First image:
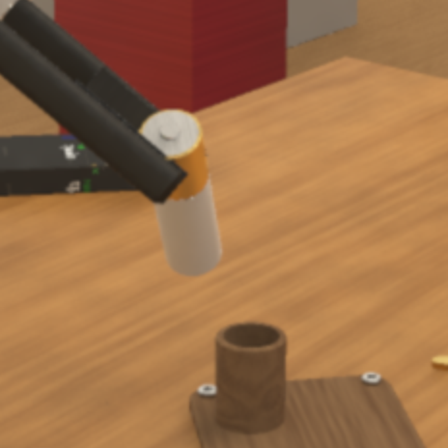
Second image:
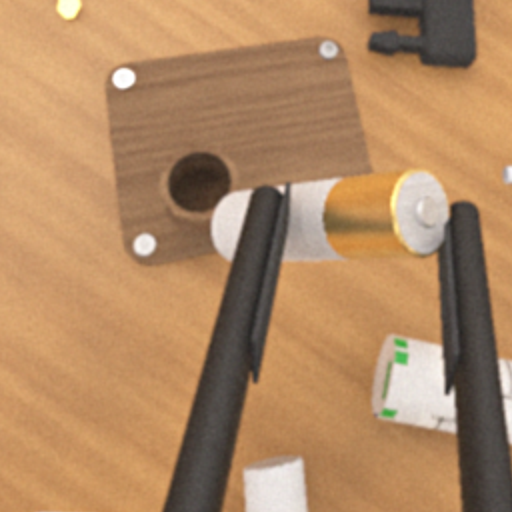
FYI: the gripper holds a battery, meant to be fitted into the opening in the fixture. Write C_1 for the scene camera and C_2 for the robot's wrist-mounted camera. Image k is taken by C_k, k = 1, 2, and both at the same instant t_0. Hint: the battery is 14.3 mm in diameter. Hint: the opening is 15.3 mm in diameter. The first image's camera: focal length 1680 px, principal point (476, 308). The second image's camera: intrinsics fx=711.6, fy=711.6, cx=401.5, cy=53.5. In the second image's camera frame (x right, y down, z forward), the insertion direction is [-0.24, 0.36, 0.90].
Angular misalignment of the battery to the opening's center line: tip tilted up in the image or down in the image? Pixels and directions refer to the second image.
up
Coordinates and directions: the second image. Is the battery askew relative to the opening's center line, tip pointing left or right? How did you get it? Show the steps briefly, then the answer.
Tip at (240, 226)
50 mm back along its center line: (423, 212)
If it were straight, that would be at (253, 179)
The difference has a component of 179.9 px right
At about 6.44 px/mm, that's 179.9 / 6.44 = 27.9 mm
Its top leans asin(27.9 / 50) = 34° that way, so its tip points left
Final answer: left
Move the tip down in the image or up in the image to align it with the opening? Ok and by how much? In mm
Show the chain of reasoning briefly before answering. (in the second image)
Tip at (240, 226), opening at (199, 181)
Gap along the axis ≈ 27.2 mm
Pushed straight in, it lands at (236, 242)
Its miss has a component of 58.8 px down in the image
Scale that way ≈ 4.16 px/mm
Offset = 58.8 / 4.16 = 14.1 mm
Final answer: up, 14.1 mm
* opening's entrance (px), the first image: (251, 335)
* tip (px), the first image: (193, 253)
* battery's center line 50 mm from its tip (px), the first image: (170, 133)
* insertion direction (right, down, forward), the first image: [-0.06, 0.91, 0.41]
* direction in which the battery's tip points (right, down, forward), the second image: [-0.74, 0.20, 0.64]
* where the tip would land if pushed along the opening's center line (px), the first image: (194, 349)
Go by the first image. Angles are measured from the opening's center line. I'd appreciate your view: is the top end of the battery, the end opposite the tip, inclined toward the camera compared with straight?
Yes
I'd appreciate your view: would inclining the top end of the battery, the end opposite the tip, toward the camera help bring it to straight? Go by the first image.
No
